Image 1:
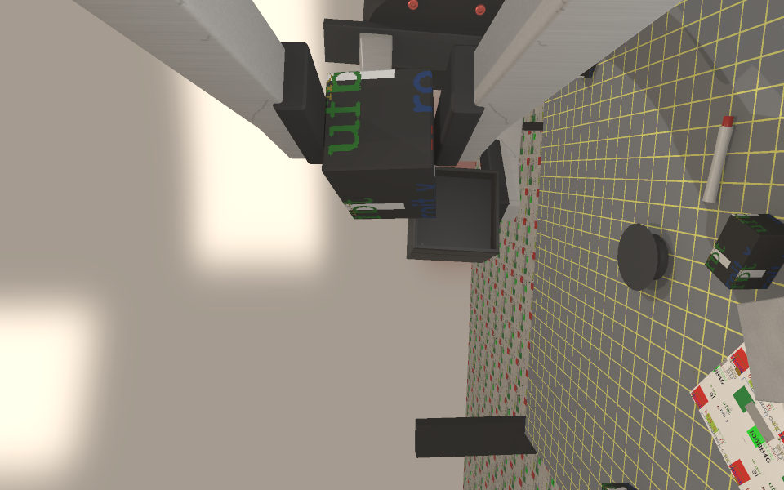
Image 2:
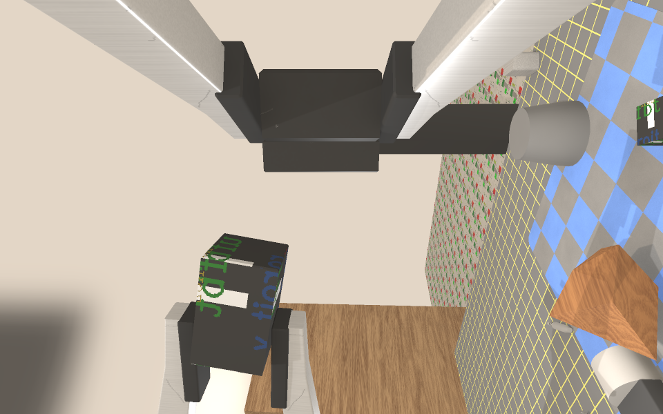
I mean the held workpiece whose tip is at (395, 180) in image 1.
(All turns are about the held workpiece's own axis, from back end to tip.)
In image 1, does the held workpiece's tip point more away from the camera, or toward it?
away
